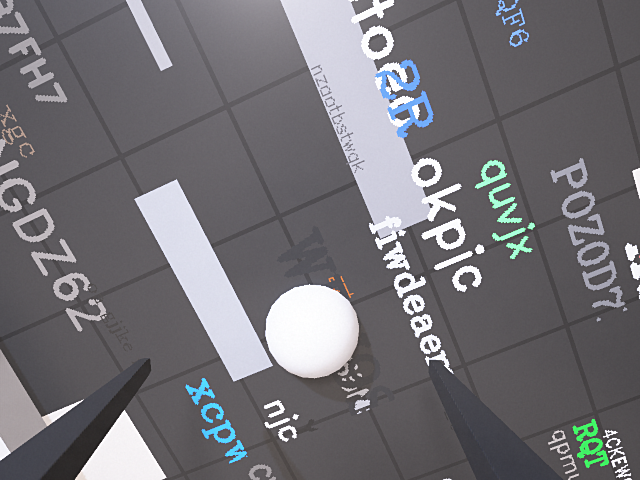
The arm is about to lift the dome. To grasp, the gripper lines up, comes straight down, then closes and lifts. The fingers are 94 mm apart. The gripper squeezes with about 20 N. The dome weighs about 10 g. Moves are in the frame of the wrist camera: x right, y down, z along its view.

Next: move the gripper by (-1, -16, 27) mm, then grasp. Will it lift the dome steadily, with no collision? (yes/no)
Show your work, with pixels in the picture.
Open fingertips: (176, 304) and (408, 305)
Their height above the table: 9 mm
Way in: clear.
The fingers overlap it by 8 mm from their tips.
They only catch its edge, so the first finger pushes it aside.
Answer: no

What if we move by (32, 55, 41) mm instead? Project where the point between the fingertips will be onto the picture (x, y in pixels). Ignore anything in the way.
(369, 461)

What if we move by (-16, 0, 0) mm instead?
(241, 364)

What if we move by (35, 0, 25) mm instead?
(382, 345)

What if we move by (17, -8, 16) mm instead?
(338, 331)
